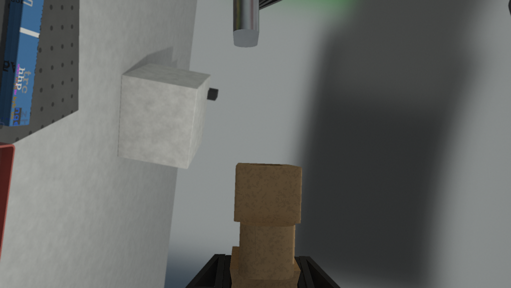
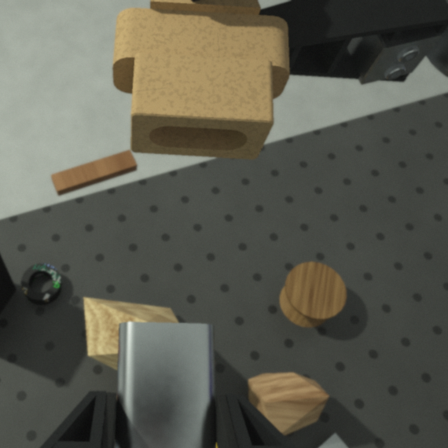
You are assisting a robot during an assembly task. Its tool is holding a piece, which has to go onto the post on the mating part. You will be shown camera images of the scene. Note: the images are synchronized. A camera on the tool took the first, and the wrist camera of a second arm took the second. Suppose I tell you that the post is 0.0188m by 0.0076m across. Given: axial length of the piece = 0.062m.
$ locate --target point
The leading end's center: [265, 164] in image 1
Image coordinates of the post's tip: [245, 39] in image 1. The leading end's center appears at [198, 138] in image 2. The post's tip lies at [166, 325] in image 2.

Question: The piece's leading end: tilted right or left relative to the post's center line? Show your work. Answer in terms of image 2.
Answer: Leading end at [198, 138]
30 mm back along its center line: [200, 20]
If it were straight, that would be at [197, 17]
The difference has a component of 3.7 px right
At about 4.47 px/mm, that's 3.7 / 4.47 = 0.8 mm
Its rear end leans asin(0.8 / 30) = 2° that way, so its leading end points left
Final answer: Left
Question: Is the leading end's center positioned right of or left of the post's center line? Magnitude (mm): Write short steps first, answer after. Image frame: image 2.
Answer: Leading end at [198, 138], post at [166, 325]
Gap along the axis ≈ 38.0 mm
Pushed straight on, it lands at [199, 322]
Its miss has a component of 32.7 px right
Scale that way ≈ 5.19 px/mm
Offset = 32.7 / 5.19 = 6.3 mm
Final answer: Right, 6.3 mm
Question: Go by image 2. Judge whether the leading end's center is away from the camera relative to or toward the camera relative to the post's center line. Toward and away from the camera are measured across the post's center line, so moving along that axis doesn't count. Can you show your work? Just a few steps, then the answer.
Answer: Image 2: leading end at [198, 138], post at [166, 325]
Image 1: leading end at [265, 164], post at [245, 39]
Let g be the gap along the axis, d the offset away from image 2's camera, and s the offset to the right in image 2
s ≈ 6.3 mm
In image 2 it looks 38.4 mm out along the axis: 0.99 g - 0.13 d = 38.4
In image 1 it looks 5.8 mm across the axis (right is positive): -1.0 d + 0.09 s = 5.8
Solving: g = 38.1 mm, d = -5.2 mm
Final answer: Toward
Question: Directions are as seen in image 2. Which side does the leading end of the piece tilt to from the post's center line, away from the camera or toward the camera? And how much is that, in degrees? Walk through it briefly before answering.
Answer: Leading end at [198, 138]
30 mm back along its center line: [200, 20]
If it were straight, that would be at [197, 17]
The difference has a component of 3.2 px away from the camera
At about 2.88 px/mm, that's 3.2 / 2.88 = 1.1 mm
Its rear end leans asin(1.1 / 30) = 2° that way, so its leading end points toward the camera
Final answer: Toward, 2 degrees
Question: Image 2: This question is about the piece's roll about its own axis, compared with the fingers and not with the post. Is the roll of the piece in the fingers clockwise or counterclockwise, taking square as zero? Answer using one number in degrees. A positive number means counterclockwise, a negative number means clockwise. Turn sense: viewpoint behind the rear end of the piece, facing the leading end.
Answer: 0
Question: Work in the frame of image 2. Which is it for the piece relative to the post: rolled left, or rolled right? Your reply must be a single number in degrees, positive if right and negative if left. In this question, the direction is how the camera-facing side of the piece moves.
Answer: 0
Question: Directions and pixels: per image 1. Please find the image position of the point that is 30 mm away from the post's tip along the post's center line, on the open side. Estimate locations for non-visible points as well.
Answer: [245, 137]
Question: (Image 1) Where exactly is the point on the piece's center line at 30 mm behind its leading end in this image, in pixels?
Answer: [262, 269]
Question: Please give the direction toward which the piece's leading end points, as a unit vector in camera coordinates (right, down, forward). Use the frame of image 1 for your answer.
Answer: [0.03, -1.00, 0.03]
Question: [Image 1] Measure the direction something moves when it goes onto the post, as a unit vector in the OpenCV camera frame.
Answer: [0.00, -1.00, 0.00]
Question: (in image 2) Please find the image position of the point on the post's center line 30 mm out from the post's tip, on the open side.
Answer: [167, 183]
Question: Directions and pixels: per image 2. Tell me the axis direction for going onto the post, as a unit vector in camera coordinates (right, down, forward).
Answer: [-0.02, 0.95, -0.30]
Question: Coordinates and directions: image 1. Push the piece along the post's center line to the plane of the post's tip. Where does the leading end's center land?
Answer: [265, 33]
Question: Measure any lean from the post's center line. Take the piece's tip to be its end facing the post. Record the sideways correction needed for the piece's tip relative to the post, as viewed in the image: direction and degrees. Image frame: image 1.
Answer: Left, 2°
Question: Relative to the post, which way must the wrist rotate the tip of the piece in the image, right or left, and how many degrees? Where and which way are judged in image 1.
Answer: Left, 2 degrees
